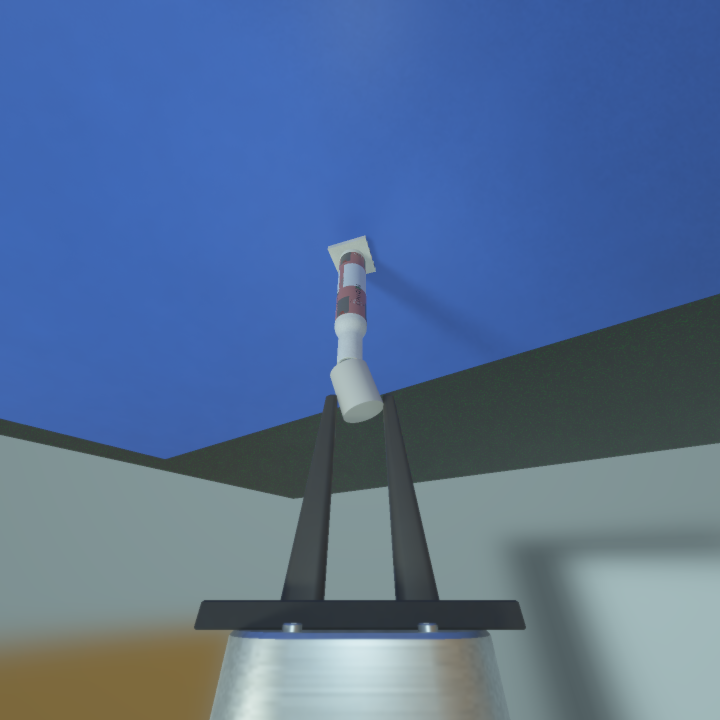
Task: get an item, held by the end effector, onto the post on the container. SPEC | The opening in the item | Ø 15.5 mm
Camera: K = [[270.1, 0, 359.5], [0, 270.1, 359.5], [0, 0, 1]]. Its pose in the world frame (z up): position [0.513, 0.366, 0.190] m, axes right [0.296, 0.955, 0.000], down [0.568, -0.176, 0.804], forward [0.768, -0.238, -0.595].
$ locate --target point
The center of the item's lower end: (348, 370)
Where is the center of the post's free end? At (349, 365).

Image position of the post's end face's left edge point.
(336, 364)
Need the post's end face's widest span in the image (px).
26
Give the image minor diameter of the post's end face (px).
15
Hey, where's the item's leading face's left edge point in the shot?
(330, 375)
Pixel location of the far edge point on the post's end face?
(349, 372)
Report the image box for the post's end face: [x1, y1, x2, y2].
[336, 357, 362, 372]
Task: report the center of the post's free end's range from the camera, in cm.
15.0 cm
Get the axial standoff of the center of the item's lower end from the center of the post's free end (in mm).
6.7
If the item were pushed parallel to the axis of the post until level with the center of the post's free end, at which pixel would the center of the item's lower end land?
(349, 360)
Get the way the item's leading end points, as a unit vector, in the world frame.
[-0.09, -0.30, -0.95]
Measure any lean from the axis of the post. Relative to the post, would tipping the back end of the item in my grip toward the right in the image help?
No
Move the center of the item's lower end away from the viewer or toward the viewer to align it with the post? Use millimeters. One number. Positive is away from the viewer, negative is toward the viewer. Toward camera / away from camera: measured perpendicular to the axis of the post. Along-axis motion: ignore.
+4.4
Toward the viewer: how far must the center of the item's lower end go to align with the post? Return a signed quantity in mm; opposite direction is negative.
-4.4
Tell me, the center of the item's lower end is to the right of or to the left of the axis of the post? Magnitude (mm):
0.4 mm left
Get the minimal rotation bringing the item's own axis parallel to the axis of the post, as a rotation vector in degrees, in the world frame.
[17, -6, 0]
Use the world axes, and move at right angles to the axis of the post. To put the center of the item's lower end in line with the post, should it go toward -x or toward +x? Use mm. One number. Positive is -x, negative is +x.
-4.3
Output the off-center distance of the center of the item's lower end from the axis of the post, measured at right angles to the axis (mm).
4.5
